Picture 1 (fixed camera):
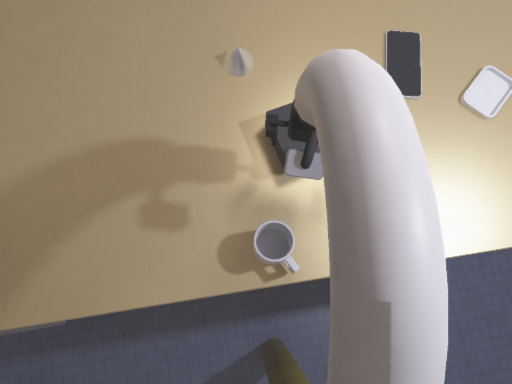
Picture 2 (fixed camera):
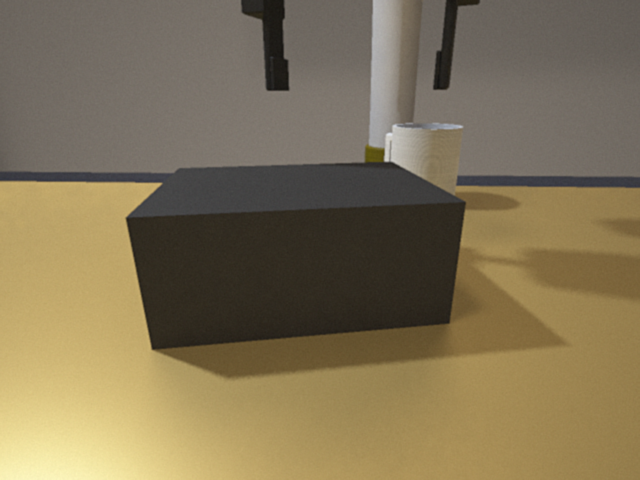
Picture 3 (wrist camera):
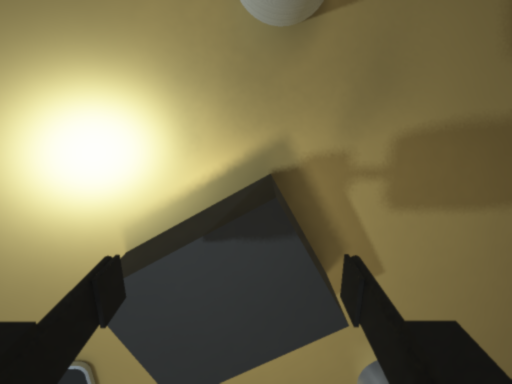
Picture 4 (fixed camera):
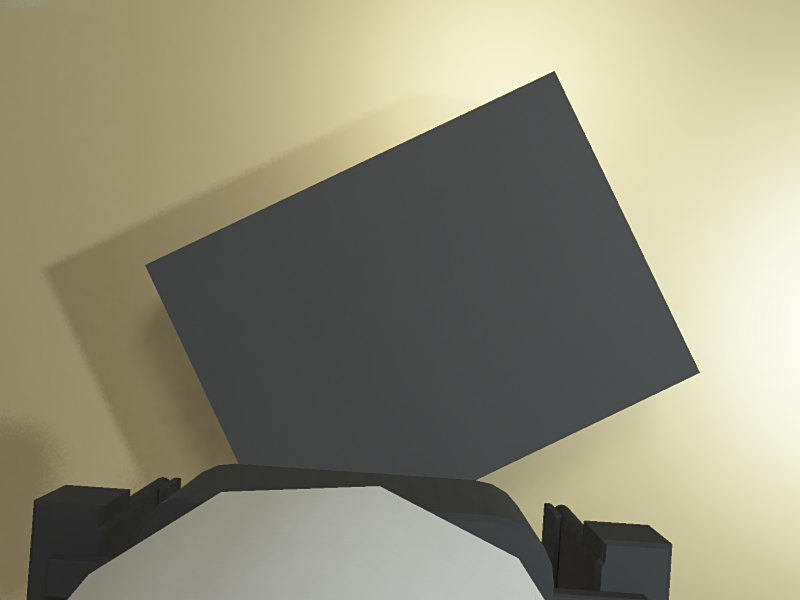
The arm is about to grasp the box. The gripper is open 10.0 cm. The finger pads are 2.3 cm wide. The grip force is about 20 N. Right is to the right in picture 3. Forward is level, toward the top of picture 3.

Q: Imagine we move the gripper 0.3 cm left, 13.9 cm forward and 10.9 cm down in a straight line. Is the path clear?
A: No.
